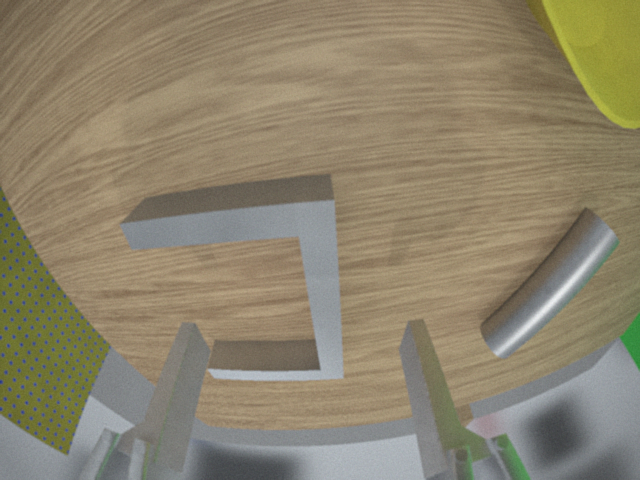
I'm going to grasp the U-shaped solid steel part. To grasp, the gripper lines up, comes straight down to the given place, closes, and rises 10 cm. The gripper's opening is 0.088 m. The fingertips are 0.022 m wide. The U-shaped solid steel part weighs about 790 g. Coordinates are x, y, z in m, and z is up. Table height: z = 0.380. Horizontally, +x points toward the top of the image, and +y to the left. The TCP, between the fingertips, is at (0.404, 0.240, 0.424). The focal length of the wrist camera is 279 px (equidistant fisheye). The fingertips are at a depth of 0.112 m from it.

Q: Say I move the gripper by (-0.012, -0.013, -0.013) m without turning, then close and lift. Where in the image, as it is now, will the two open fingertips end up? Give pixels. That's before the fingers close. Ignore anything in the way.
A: (240, 333) and (416, 327)

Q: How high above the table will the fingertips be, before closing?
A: 0.031 m

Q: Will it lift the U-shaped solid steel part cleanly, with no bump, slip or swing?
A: No.

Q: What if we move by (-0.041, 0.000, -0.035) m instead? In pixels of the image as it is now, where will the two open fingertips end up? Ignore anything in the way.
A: (236, 331) and (377, 329)
